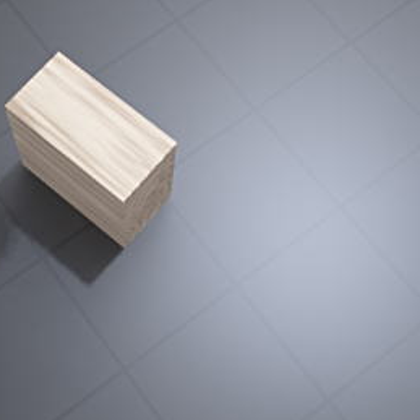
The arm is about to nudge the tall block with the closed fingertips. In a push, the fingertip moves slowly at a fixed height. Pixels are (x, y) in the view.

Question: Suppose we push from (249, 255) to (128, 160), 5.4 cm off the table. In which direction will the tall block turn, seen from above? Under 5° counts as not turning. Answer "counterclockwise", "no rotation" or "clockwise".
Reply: no rotation
